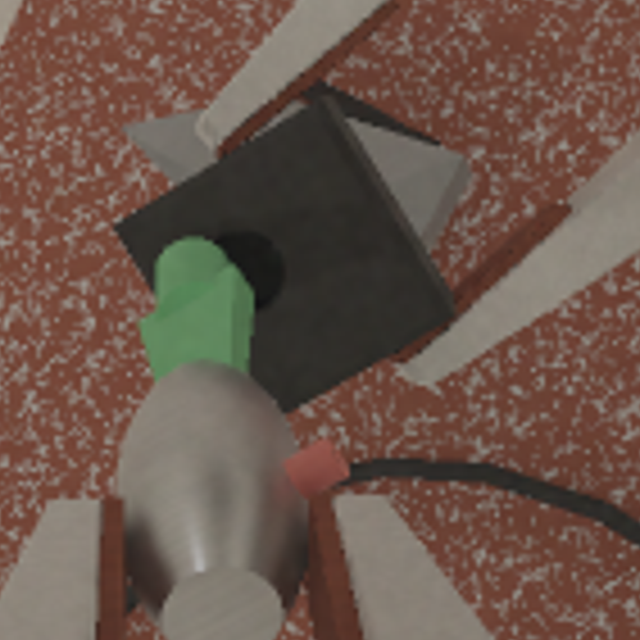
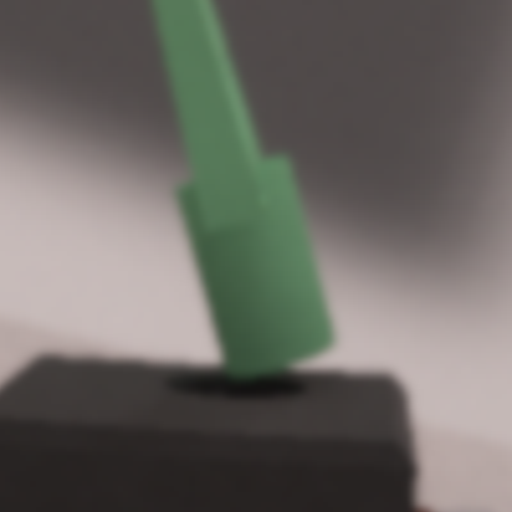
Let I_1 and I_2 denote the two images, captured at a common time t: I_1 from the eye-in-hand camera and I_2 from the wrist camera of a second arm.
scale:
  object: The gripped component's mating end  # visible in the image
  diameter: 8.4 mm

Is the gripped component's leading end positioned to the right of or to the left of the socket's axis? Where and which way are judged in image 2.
Right
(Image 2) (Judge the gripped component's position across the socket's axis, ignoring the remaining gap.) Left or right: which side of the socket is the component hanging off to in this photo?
right
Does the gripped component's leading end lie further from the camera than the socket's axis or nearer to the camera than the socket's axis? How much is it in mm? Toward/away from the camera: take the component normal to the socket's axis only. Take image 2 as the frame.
4 mm further
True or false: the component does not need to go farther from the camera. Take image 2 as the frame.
True
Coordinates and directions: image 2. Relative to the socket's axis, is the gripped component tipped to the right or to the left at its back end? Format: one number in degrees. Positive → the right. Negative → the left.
-18
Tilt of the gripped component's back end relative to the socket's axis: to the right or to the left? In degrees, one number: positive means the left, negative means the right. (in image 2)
18
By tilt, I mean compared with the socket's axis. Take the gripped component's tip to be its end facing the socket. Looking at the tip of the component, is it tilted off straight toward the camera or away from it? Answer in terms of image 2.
Away
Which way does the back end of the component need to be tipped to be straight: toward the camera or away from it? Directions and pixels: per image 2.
The back end needs to be tipped away from the camera.
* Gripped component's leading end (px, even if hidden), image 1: (192, 271)
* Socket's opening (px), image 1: (240, 273)
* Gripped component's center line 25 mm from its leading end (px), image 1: (200, 363)
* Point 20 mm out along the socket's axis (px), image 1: (211, 299)
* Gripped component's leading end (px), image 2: (281, 358)
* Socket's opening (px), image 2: (234, 385)
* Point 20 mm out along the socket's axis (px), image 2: (247, 98)
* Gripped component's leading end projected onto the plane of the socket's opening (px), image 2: (280, 377)
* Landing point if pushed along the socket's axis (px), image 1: (195, 270)
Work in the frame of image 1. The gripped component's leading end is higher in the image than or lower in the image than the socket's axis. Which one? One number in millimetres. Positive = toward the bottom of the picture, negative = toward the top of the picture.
0
